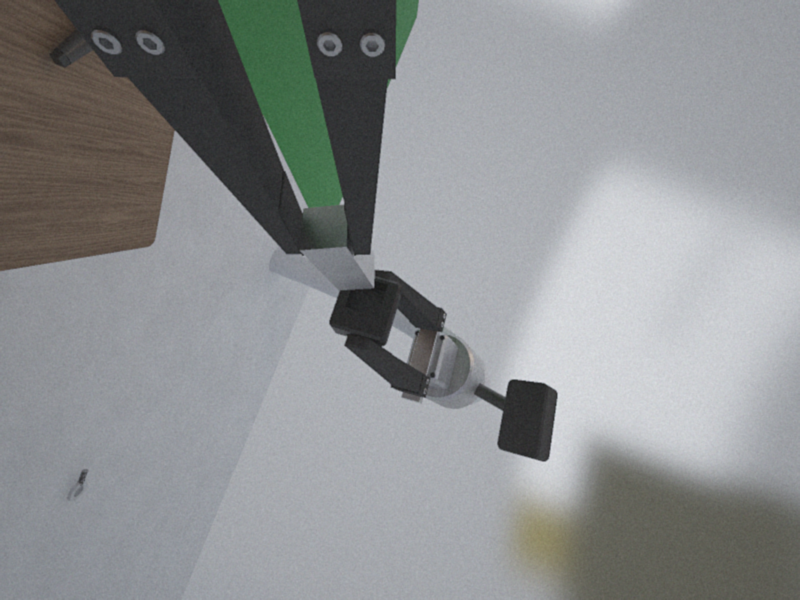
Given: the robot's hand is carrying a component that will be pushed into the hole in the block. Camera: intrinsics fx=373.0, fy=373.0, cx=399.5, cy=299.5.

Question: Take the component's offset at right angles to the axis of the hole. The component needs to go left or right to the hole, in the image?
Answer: Right
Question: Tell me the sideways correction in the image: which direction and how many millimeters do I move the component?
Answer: Right, 3 mm
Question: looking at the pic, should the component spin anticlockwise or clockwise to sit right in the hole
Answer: clockwise
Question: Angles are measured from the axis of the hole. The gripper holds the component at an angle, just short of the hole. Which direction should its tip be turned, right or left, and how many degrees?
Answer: Left, 10 degrees
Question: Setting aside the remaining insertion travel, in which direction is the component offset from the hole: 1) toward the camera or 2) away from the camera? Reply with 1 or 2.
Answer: 2
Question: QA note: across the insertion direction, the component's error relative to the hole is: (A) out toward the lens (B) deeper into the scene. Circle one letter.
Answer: B
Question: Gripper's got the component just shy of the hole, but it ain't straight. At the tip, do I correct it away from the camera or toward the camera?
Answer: Away
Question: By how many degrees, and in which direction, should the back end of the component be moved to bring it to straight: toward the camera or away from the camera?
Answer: 3°, toward the camera
